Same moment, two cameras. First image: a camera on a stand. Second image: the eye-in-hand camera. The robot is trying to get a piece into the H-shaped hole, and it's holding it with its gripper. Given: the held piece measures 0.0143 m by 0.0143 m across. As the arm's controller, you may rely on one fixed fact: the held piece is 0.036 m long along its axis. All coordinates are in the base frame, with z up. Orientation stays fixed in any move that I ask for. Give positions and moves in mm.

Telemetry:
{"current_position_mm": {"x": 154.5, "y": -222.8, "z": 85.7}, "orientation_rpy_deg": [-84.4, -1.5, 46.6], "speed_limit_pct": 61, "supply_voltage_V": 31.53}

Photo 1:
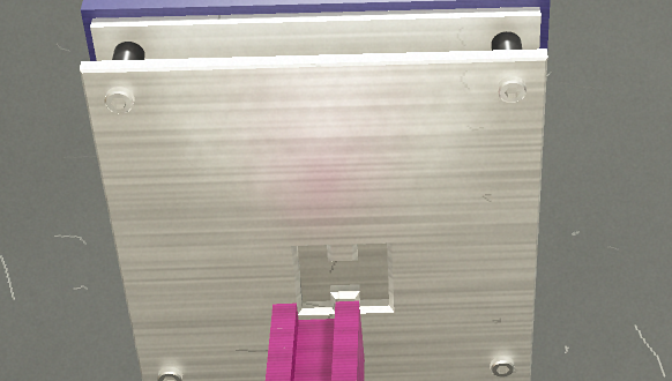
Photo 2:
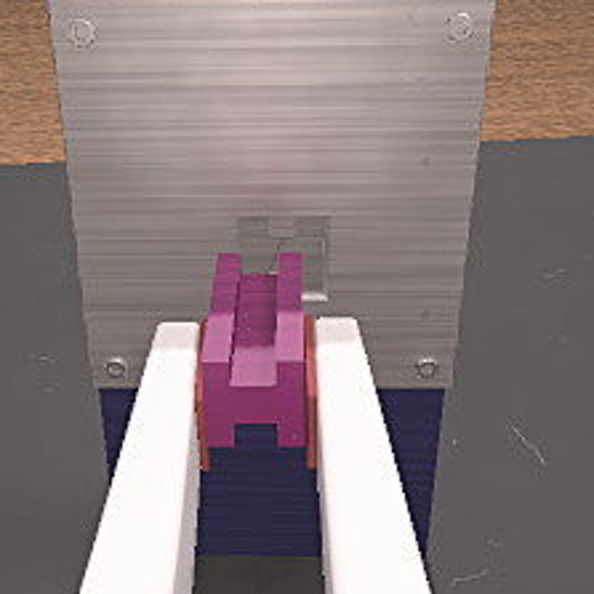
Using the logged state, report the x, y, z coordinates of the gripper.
{"x": 154.5, "y": -222.8, "z": 85.7}
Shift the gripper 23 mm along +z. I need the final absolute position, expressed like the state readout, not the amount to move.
{"x": 154.5, "y": -222.8, "z": 108.7}
